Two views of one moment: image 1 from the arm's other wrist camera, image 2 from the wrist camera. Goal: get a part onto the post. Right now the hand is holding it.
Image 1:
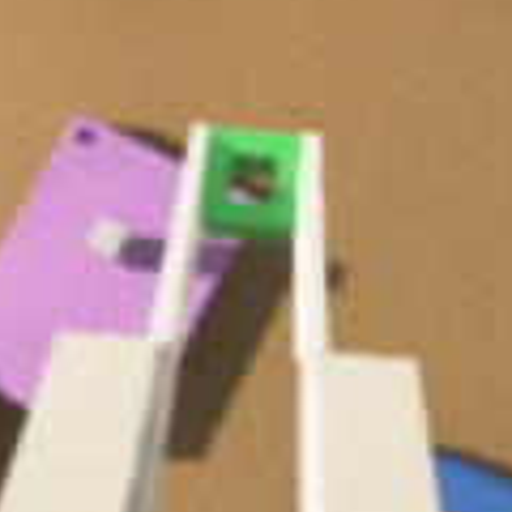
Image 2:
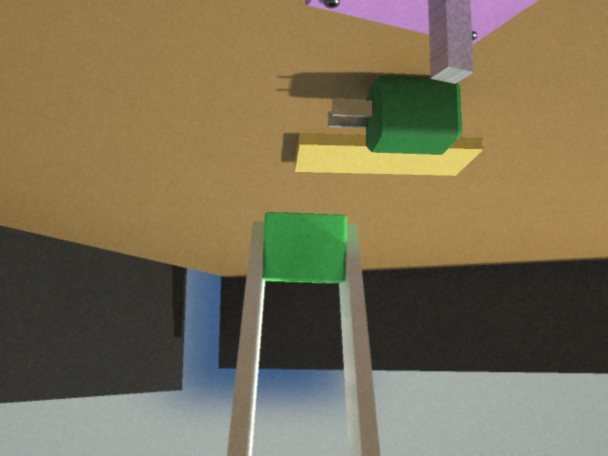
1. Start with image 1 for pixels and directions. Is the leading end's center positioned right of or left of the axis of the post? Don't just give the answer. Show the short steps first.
Leading end at (251, 197), post at (106, 237)
Gap along the axis ≈ 34.6 mm
Pushed straight on, it lands at (253, 223)
Its miss has a component of 146.1 px right
Scale that way ≈ 4.1 px/mm
Offset = 146.1 / 4.1 = 35.6 mm
=> right

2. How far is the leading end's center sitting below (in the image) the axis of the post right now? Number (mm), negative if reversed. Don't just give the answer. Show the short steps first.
Leading end at (251, 197), post at (106, 237)
Gap along the axis ≈ 34.6 mm
Pushed straight on, it lands at (253, 223)
Its miss has a component of 13.6 px up in the image
Scale that way ≈ 4.06 px/mm
Offset = 13.6 / 4.06 = 3.3 mm
=> -3.3

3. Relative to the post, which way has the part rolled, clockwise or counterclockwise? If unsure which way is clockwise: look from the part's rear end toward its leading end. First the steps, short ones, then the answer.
Across its leading end, its midline runs from (206, 194) to (295, 201)
Matched to the post, that would run from (211, 178) to (291, 217)
So it's rolled about 22° counterclockwise
=> counterclockwise

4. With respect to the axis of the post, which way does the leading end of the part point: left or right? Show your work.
Leading end at (251, 197)
10 mm back along its center line: (251, 184)
If it were straight, that would be at (250, 188)
The difference has a component of 1.6 px right
At about 5.03 px/mm, that's 1.6 / 5.03 = 0.3 mm
Its rear end leans asin(0.3 / 10) = 2° that way, so its leading end points left
=> left

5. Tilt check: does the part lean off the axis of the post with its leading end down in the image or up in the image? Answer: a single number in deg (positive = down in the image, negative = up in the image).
5

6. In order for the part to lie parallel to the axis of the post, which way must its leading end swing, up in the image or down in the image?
up
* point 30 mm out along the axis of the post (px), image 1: (84, 217)
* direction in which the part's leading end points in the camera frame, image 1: [-0.02, 0.28, 0.96]
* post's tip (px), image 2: (452, 75)
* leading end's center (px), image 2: (305, 218)
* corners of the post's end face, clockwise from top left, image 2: (430, 78), (448, 66), (473, 72), (455, 83)
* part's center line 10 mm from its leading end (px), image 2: (303, 259)
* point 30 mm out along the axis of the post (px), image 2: (456, 195)
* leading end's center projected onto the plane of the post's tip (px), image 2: (305, 83)

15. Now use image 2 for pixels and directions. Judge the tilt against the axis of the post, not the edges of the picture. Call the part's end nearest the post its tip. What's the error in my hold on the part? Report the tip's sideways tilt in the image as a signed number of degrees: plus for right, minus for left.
2°

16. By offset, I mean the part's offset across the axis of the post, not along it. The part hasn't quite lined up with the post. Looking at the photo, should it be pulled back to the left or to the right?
It should be pulled back to the right.

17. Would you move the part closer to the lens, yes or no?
Yes
